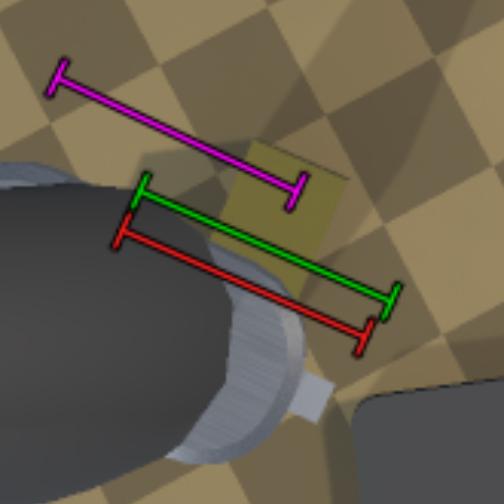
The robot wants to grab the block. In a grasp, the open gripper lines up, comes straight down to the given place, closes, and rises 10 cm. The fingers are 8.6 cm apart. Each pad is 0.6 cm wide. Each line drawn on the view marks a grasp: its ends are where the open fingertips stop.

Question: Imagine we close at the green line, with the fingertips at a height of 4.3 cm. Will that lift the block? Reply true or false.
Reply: false
